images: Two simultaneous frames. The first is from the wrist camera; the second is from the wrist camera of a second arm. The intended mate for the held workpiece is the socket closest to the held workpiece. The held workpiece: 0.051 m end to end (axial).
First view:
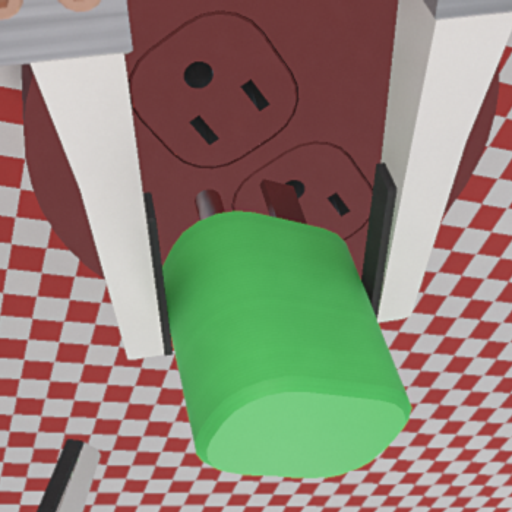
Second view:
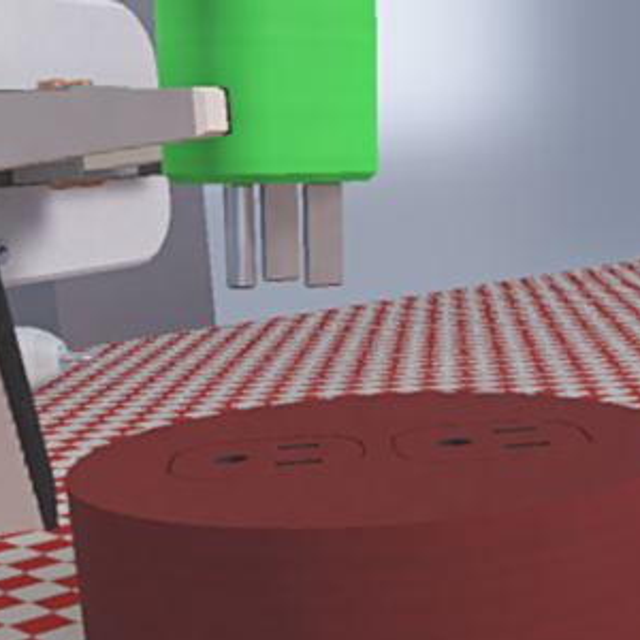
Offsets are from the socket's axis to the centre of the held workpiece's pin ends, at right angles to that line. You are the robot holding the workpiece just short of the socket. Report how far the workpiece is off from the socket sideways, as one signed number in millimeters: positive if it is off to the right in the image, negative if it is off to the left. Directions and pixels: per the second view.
+3 mm

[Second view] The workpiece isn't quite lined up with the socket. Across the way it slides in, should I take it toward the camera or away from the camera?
away

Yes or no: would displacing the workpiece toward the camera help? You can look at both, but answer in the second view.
No

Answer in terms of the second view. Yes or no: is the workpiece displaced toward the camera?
Yes

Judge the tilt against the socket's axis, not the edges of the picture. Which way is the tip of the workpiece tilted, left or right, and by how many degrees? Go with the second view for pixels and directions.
Left, 3 degrees

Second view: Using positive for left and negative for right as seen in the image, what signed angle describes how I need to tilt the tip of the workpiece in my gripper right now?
-3°

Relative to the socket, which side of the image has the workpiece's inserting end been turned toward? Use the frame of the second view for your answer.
Left
